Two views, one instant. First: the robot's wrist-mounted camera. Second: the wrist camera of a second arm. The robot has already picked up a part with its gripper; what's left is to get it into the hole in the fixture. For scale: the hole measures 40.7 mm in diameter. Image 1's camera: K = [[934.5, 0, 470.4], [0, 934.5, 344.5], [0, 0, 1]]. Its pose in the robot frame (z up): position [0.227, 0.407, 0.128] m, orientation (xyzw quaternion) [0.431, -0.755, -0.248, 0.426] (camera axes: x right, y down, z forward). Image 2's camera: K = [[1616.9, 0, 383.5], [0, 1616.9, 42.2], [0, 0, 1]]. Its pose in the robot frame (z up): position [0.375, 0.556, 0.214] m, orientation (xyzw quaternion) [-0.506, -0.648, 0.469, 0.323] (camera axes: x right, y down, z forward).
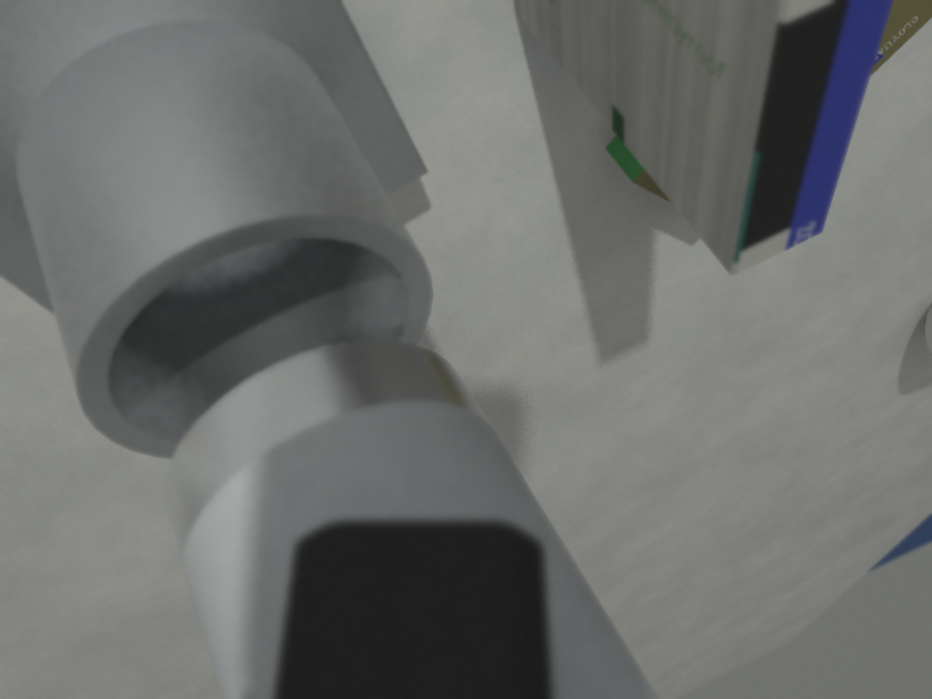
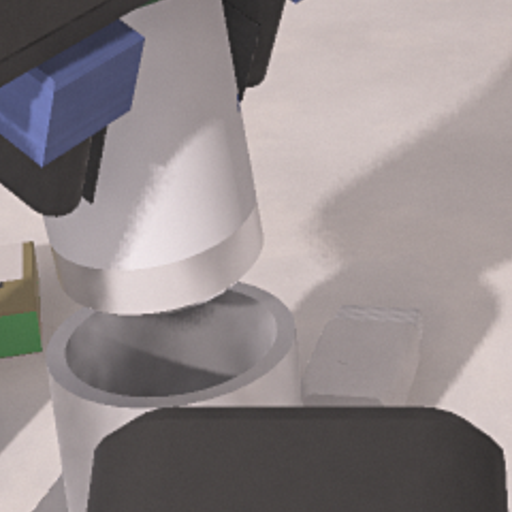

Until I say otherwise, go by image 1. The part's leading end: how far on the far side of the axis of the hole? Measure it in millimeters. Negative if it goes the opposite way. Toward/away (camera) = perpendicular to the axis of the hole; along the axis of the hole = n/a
1.6
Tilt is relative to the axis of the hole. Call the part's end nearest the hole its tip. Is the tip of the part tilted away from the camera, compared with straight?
Yes
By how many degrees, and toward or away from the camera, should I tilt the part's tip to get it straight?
6 degrees, toward the camera.
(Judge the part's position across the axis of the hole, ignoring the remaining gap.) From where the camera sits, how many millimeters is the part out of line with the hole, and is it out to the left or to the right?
1.3 mm, to the right
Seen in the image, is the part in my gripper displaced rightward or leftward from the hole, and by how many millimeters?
Rightward, 1.3 mm
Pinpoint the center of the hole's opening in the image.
(268, 350)
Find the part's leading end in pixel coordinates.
(319, 445)
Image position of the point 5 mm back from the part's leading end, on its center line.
(333, 475)
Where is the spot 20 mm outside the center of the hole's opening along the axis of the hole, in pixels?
(320, 473)
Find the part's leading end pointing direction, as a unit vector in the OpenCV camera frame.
[-0.43, -0.67, 0.60]
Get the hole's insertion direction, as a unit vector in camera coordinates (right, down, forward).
[-0.43, -0.74, 0.51]
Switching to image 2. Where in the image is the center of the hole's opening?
(171, 338)
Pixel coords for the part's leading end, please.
(163, 262)
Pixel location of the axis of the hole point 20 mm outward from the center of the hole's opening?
(160, 246)
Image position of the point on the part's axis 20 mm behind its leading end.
(143, 171)
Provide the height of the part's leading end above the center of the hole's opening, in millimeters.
15.5
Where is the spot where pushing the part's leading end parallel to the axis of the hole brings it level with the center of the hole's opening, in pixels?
(171, 332)
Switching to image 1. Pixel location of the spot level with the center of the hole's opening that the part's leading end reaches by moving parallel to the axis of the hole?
(279, 353)
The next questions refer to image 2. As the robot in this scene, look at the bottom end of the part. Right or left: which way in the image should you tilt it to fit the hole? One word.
left
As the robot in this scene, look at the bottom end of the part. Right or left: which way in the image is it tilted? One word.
right
